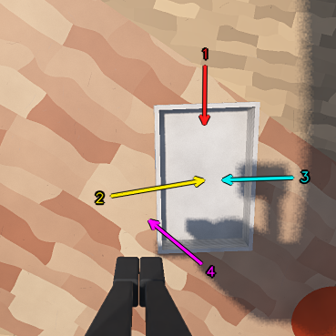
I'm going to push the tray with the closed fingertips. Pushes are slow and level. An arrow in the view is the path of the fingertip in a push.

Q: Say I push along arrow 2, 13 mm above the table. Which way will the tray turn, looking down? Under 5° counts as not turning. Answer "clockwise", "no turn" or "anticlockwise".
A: no turn
